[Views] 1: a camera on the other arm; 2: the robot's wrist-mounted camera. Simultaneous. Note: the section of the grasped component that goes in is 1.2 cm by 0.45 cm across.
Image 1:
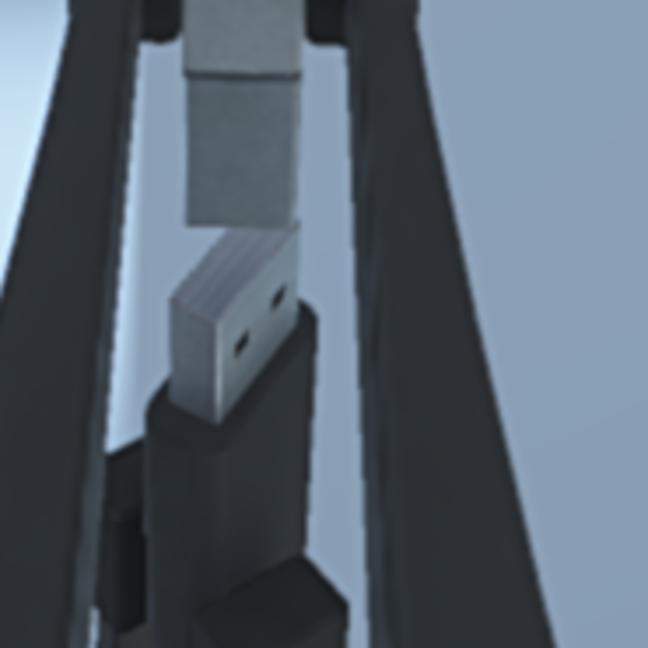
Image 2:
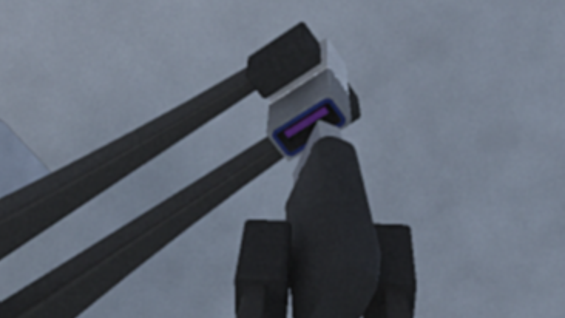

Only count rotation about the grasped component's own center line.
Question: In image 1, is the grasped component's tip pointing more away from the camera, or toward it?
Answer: Toward

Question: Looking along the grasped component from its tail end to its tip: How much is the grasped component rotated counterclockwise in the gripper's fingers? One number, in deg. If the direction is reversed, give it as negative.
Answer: -23

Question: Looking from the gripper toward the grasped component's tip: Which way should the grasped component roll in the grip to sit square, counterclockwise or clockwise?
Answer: Counterclockwise

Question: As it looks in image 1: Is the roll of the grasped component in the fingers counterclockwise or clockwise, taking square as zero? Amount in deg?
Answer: Counterclockwise, 23°
